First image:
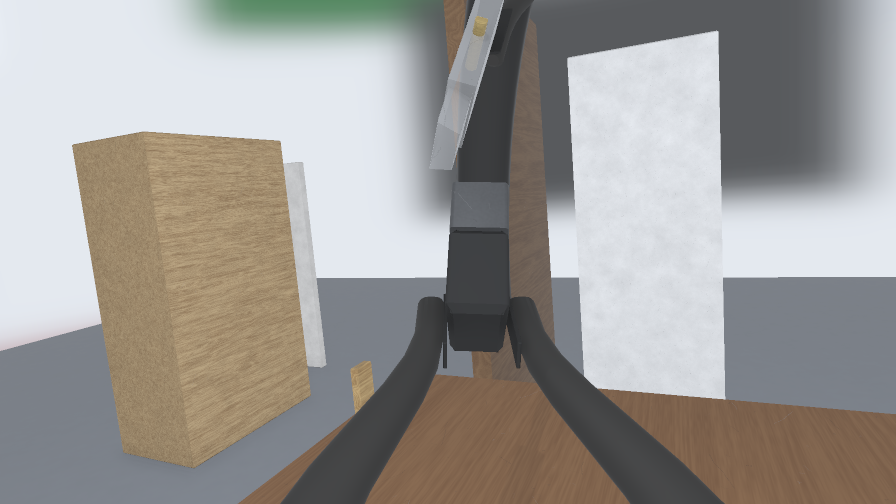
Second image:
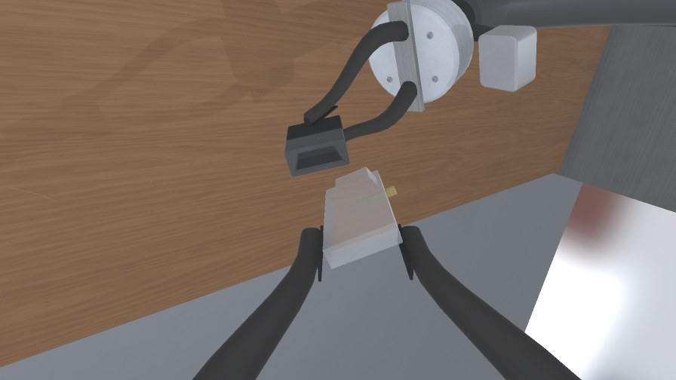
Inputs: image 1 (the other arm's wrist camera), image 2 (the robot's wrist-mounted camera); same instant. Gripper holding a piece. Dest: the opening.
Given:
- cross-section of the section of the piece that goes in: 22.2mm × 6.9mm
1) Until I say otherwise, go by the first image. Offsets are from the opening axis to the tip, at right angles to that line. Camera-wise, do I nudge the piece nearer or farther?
farther

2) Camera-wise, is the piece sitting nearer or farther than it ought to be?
nearer

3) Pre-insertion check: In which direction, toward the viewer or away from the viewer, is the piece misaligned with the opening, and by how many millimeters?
Toward the viewer, 15.9 mm

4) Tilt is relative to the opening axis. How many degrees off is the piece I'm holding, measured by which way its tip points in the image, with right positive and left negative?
-11°

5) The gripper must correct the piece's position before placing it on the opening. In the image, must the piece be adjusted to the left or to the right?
To the right
